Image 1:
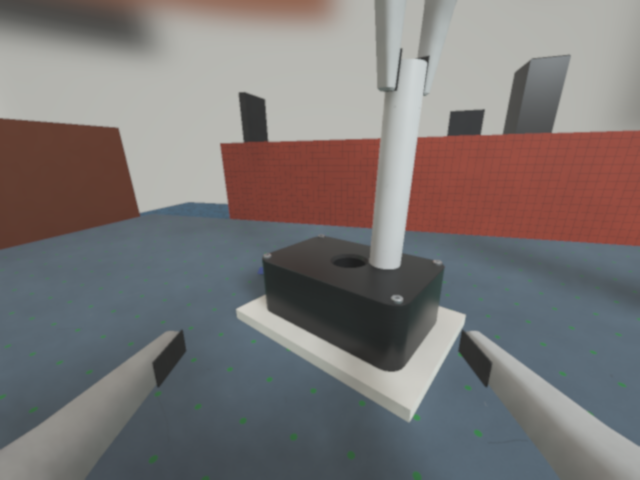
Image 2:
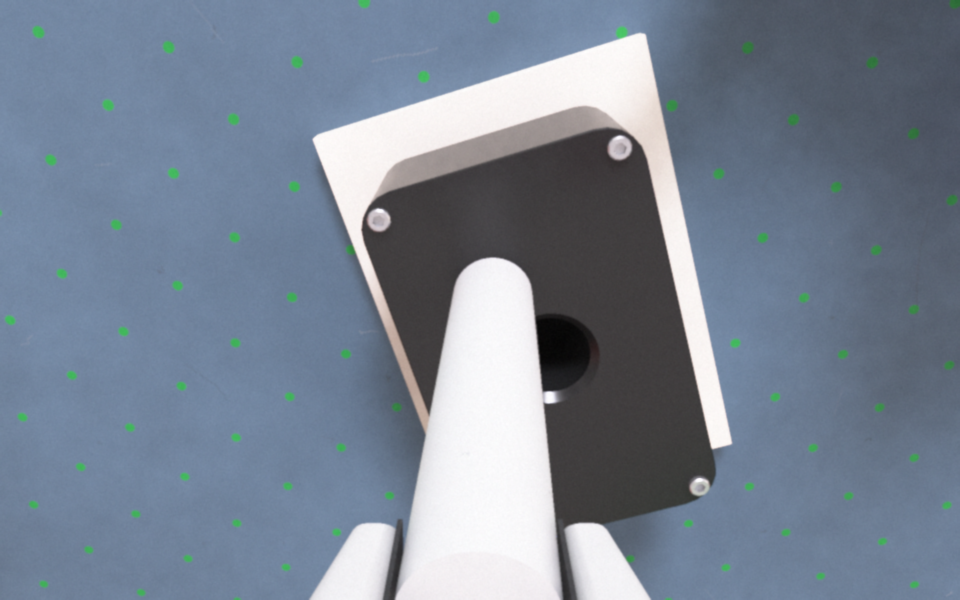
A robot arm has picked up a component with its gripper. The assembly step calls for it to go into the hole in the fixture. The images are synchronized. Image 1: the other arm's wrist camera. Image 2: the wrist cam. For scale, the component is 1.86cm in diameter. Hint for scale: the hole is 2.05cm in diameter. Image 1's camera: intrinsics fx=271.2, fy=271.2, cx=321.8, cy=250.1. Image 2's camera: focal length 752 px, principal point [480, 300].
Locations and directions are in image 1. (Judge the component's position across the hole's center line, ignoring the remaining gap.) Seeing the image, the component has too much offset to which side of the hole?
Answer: The right
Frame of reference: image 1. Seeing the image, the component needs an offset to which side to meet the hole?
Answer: The left
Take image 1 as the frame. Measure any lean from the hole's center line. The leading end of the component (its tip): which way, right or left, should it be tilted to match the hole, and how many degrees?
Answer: Right, 2.3°
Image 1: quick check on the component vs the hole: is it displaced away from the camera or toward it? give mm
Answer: toward the camera, 2.7 mm
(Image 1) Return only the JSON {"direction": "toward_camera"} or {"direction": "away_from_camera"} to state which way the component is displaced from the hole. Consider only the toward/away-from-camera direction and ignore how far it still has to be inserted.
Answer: {"direction": "toward_camera"}
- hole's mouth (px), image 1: [349, 260]
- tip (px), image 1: [384, 263]
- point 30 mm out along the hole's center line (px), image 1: [350, 214]
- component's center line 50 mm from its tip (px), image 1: [393, 179]
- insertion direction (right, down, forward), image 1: [0.02, 0.94, 0.34]
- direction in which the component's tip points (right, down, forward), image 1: [-0.02, 0.94, 0.34]
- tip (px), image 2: [492, 295]
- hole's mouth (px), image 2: [550, 359]
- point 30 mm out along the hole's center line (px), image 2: [562, 422]
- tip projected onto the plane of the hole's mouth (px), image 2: [492, 294]
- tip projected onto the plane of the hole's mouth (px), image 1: [384, 263]
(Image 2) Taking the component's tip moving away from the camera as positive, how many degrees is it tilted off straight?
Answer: 1.7°
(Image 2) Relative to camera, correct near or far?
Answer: Far
